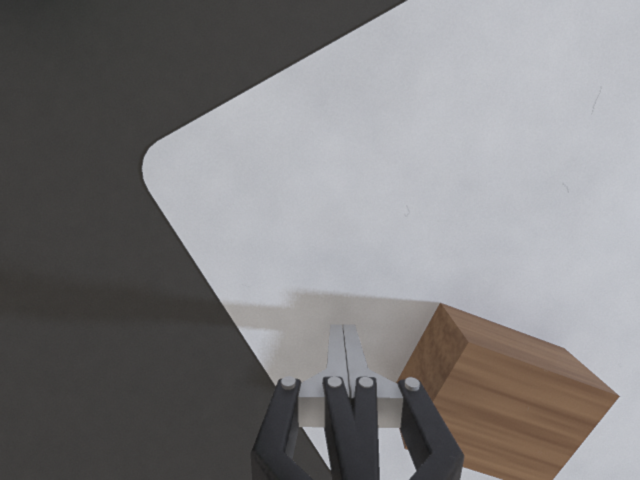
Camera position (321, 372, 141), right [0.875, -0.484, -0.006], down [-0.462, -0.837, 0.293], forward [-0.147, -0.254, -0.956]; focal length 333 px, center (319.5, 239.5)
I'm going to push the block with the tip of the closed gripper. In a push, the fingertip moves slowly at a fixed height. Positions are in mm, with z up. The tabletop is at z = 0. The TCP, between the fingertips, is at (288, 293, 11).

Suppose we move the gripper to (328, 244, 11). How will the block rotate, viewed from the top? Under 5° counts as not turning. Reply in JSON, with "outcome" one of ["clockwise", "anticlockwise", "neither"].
{"outcome": "neither"}

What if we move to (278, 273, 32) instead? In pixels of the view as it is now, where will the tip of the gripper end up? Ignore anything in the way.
(346, 412)
